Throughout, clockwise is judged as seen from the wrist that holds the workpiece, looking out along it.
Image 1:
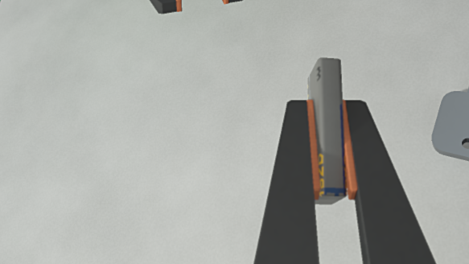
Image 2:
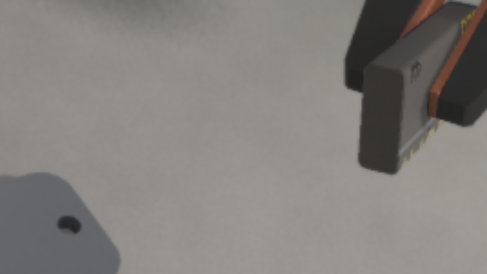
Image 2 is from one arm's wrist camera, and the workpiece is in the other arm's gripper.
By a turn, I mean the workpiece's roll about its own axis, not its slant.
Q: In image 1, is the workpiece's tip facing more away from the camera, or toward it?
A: Away

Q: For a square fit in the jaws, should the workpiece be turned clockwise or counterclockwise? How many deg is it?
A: Counterclockwise, 6.5 deg

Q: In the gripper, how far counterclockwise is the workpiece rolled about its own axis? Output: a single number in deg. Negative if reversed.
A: -6.5
